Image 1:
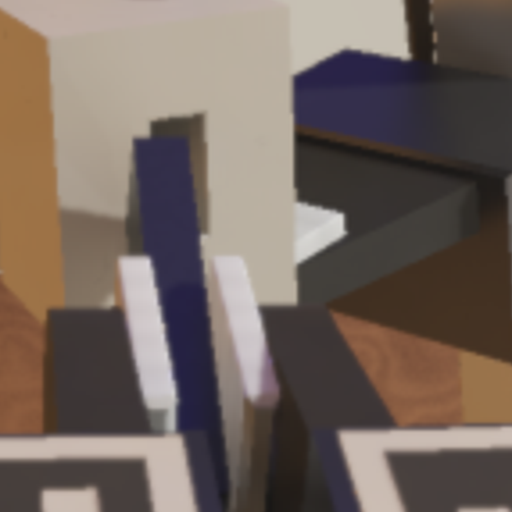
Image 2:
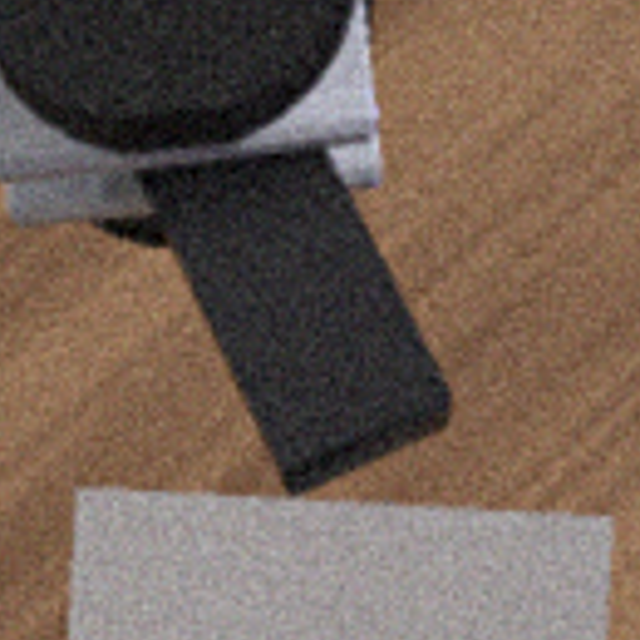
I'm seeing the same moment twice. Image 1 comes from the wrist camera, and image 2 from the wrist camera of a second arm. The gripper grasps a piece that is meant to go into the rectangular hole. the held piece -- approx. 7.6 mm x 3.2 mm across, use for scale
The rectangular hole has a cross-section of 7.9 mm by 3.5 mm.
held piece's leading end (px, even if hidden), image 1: (155, 177)
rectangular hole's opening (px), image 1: (178, 179)
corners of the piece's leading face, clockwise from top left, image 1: (138, 137), (179, 136), (170, 216), (131, 216)
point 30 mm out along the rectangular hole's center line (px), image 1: (418, 350)
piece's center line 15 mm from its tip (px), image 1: (176, 373)
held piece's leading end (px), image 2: (373, 453)
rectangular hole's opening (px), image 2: (344, 502)
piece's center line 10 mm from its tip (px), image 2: (271, 245)
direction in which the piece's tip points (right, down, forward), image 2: [0.38, 0.87, -0.30]
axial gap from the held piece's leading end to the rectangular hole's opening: 2.0 mm
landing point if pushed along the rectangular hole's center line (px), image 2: (370, 503)
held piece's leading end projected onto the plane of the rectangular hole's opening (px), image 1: (142, 168)
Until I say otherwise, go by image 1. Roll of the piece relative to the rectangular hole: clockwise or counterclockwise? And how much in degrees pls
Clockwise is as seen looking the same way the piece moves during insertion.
0°
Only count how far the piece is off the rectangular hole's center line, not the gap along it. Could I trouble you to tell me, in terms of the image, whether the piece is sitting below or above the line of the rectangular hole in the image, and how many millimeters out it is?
Above, 0.9 mm
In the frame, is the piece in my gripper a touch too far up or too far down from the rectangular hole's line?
up
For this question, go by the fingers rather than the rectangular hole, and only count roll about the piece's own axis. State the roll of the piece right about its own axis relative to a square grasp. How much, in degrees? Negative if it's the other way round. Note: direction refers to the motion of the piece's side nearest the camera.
0
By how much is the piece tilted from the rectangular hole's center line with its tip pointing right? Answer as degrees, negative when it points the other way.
14
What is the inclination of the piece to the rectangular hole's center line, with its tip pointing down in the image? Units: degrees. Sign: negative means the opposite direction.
-29
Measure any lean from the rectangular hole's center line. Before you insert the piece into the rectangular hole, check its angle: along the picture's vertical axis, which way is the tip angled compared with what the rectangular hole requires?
Up
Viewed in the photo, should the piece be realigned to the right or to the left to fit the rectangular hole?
Right
